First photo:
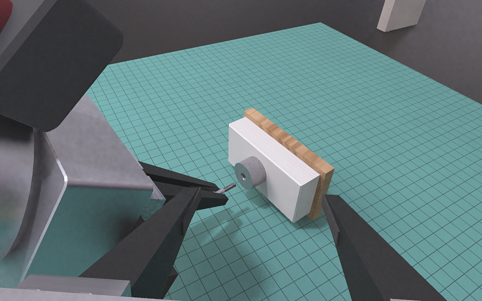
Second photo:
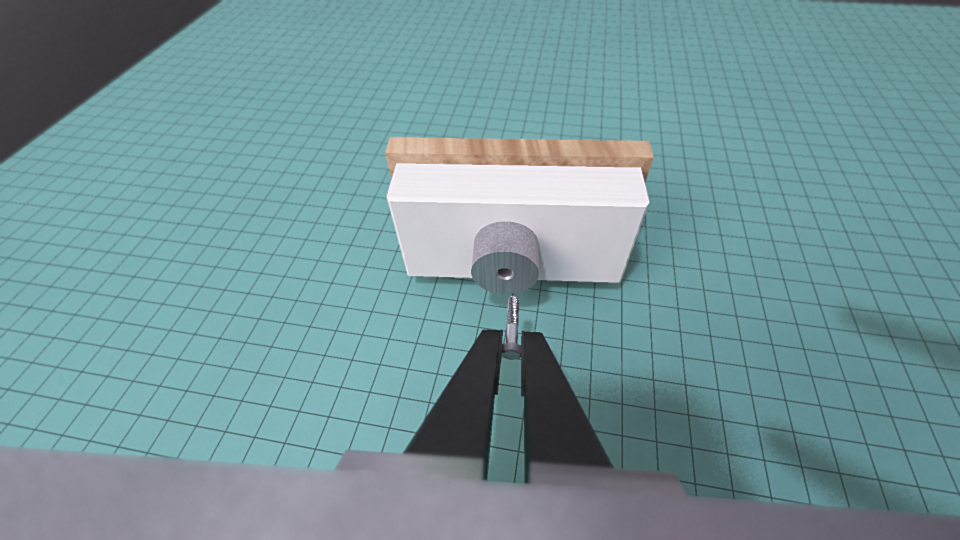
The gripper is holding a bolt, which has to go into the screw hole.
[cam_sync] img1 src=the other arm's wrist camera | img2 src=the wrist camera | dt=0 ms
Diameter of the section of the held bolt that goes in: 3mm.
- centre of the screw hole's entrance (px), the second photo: [504, 274]
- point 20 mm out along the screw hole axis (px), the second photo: [502, 337]
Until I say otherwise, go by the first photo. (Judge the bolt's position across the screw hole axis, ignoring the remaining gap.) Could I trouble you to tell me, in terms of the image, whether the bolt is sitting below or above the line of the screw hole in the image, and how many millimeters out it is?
Below, 1.9 mm
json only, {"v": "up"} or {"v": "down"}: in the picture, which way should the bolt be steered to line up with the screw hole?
{"v": "up"}
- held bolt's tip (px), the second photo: [513, 299]
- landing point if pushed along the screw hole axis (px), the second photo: [514, 273]
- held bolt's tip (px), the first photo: [234, 184]
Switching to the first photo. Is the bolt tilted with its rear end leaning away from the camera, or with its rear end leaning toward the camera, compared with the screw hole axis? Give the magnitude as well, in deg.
0°
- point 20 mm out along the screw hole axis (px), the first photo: [217, 190]
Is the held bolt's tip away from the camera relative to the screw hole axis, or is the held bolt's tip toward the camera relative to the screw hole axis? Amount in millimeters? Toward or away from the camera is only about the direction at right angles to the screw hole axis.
1.8 mm toward
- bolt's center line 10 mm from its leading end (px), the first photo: [221, 191]
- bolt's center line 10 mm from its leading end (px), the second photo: [512, 331]
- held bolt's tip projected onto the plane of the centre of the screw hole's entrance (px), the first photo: [245, 178]
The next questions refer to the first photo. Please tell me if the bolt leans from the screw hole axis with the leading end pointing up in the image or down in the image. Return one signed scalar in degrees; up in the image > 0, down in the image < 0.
-1
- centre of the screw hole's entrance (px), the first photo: [243, 176]
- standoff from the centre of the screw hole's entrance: 8.5 mm
